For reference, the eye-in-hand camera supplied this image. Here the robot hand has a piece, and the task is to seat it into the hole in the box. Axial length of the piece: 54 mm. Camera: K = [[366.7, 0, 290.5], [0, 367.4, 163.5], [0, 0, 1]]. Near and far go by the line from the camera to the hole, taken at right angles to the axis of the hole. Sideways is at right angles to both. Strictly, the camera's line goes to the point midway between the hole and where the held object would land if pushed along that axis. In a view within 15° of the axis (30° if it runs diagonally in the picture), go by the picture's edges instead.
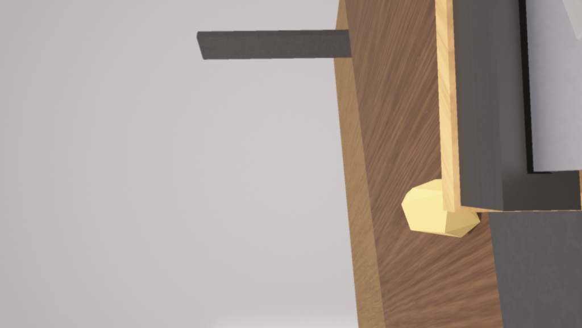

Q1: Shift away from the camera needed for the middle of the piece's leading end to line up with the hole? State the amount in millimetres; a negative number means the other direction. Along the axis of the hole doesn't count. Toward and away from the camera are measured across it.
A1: 1
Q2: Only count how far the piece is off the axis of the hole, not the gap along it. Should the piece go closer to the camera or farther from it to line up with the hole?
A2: Farther
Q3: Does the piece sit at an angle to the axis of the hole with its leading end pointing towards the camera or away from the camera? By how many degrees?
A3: away, 0.3°
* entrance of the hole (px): [534, 60]
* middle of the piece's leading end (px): [538, 57]
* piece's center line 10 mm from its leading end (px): [562, 45]
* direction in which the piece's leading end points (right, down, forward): [0.00, 0.05, 1.00]
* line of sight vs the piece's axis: 37.6°
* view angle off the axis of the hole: 37.4°
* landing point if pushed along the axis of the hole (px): [532, 60]
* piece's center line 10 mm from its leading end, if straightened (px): [562, 45]
